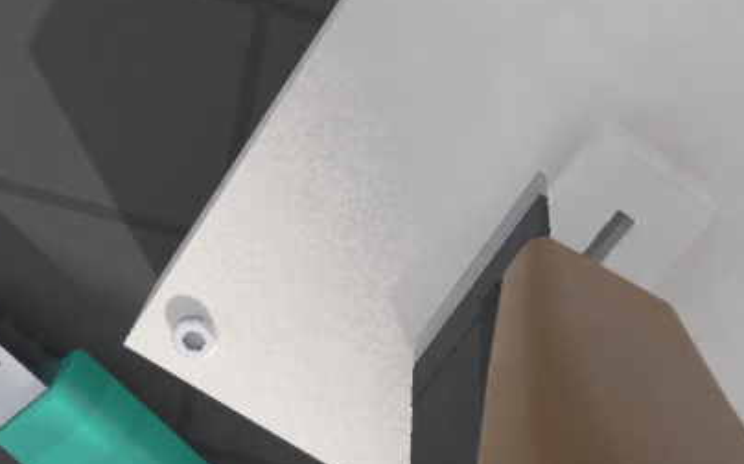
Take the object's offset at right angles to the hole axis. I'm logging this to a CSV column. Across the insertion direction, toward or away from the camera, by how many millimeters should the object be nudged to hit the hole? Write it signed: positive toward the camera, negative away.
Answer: -7.3
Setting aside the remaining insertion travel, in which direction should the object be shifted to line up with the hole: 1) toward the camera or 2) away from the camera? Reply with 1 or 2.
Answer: 2
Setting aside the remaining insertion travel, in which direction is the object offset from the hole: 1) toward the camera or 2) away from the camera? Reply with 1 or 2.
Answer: 1
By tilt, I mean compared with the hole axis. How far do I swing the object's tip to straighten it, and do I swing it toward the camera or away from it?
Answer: 4°, away from the camera
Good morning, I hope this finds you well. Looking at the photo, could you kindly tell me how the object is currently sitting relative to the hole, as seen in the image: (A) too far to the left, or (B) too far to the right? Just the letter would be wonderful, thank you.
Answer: A
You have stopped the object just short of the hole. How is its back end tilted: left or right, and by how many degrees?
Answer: Right, 4°
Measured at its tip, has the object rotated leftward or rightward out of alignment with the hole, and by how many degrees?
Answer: Leftward, 4°
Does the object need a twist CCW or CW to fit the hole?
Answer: It needs a 2° twist CW.
